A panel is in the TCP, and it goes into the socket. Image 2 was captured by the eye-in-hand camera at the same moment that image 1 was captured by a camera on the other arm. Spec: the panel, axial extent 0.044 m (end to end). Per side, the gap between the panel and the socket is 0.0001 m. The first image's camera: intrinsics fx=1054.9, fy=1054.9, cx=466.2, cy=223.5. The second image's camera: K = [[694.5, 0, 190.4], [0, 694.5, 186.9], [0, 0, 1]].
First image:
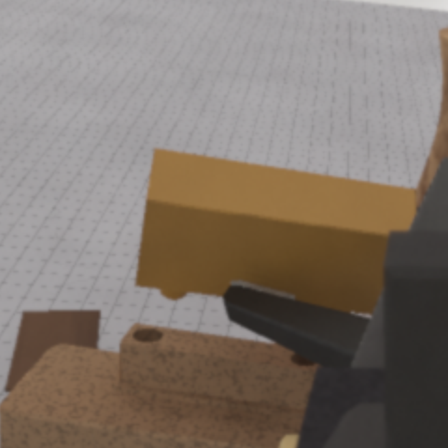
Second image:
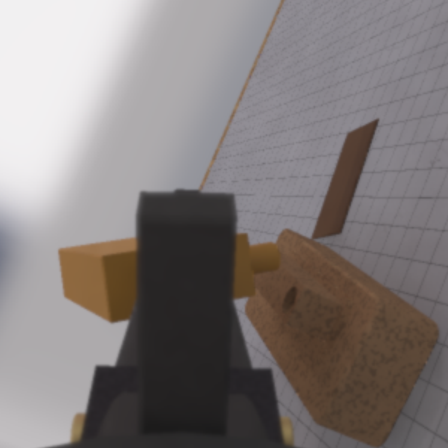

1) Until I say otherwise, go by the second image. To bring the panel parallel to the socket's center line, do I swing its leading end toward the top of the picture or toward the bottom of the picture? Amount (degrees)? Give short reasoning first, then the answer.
Leading end at [241, 253]
30 mm back along its center line: [135, 271]
If it were straight, that would be at [141, 208]
The difference has a component of 59.0 px toward the bottom of the picture
At about 3.88 px/mm, that's 59.0 / 3.88 = 15.2 mm
Its tail end leans asin(15.2 / 30) = 30° that way, so its leading end points toward the top of the picture
So: down, 30°
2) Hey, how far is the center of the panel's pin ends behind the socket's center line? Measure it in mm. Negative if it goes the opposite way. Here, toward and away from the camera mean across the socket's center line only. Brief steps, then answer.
The second image: leading end at [241, 253], socket at [270, 278]
The first image: leading end at [256, 298], socket at [226, 347]
Let g be the gap along the axis, d the offset away from the second image's camera, and s the offset downward in the second image
s ≈ -3.2 mm
In the second image it looks 9.6 mm out along the axis: 0.94 g + 0.33 d = 9.6
In the first image it looks 6.6 mm across the axis (right is positive): -0.99 d - 0.11 s = 6.6
Solving: g = 12.4 mm, d = -6.3 mm
So: -6.3
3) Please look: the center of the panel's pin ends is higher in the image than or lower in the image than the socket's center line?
higher
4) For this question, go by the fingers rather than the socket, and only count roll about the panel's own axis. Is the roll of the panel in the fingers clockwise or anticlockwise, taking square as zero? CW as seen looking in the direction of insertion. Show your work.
Across its leading end, its midline runs from [240, 240] to [243, 265]
Square in the fingers, that would run from [242, 241] to [241, 264]
So it's rolled about 24° anticlockwise
So: anticlockwise
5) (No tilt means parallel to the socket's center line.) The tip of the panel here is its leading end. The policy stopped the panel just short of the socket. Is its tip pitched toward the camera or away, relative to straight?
Its tip is pitched away from the camera.
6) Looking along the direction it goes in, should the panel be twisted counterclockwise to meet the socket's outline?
No.
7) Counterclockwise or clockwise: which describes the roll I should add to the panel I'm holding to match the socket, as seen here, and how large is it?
Clockwise, 14°.
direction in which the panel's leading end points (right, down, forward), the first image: [-0.31, 0.56, 0.77]
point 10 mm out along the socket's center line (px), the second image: [238, 264]
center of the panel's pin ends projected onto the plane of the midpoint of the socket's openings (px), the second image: [281, 270]
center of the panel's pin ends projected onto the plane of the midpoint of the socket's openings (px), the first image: [253, 342]
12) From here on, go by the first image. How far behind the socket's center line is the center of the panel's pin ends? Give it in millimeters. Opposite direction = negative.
2.6
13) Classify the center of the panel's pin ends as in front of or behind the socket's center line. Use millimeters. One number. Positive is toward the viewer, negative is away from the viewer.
-2.6
